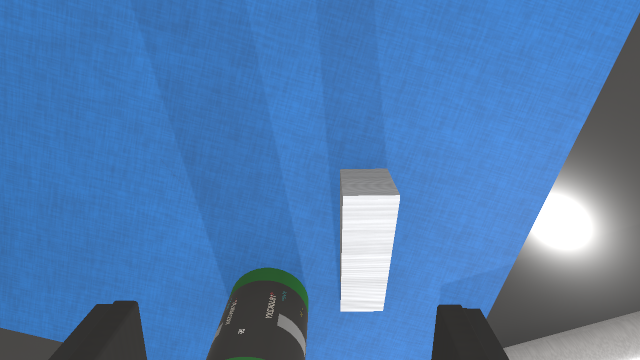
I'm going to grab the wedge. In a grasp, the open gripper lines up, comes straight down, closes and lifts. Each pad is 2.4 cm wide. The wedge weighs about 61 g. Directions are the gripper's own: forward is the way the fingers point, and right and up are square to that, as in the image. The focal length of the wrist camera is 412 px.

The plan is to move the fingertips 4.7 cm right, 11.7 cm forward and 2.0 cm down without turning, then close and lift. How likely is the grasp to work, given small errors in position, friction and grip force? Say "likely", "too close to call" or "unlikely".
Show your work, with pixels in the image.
Open fingertips: (315, 229) and (461, 230)
Their height above the table: 2.0 cm
Way in: clear.
The fingers overlap it by 1.7 cm from their tips.
Width at the pads: 2.7 cm
Once gripped, the pads press on it head-on.
Weight: about 61 g
Center of mass: (364, 233), 0.5 cm horizontally from the middle of where it's gripped
The pads can hold that.
Answer: likely

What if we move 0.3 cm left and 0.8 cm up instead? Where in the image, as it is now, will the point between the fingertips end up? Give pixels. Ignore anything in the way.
(278, 318)

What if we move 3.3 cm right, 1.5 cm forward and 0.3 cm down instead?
(391, 318)
